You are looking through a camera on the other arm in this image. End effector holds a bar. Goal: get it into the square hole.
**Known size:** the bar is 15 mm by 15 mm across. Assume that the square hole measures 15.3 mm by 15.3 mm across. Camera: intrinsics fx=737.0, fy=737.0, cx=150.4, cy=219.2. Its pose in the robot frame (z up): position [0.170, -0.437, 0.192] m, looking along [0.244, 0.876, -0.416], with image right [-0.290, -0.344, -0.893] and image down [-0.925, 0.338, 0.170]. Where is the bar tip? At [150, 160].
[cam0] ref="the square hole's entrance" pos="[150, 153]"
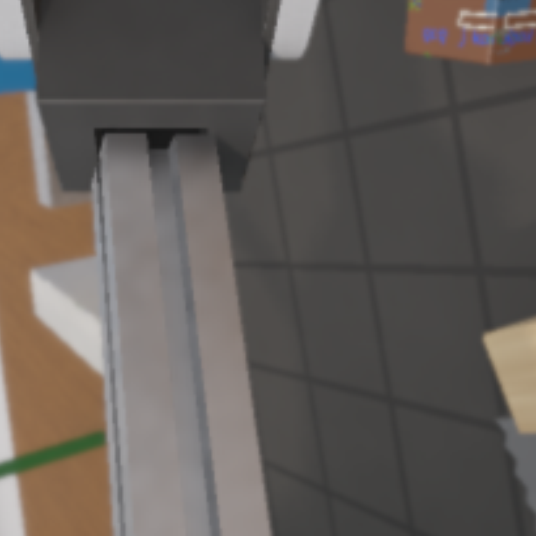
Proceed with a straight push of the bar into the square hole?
Not yet. Swing the bar's rear end 5° left and 2° farther from the camera, pivoting on its leading end. Turn it 11° counterclockwise, as seen from its rear end. Then guide it straight in.
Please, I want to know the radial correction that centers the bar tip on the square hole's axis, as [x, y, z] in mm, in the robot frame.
[0.0, 0.0, -0.1]
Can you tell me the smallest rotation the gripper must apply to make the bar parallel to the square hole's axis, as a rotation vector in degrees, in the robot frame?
[-1, 4, -4]
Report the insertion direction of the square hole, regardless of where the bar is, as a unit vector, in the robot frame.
[0.95, 0.00, -0.31]
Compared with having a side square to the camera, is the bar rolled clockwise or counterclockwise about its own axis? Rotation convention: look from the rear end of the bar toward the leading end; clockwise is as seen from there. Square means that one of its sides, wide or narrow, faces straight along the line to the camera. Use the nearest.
Clockwise
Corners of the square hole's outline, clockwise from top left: [93, 128], [208, 128], [201, 175], [100, 175]
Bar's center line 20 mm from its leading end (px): [163, 294]
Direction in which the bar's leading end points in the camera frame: [-0.09, -0.91, 0.39]
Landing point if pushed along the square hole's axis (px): [150, 153]
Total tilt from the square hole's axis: 5°
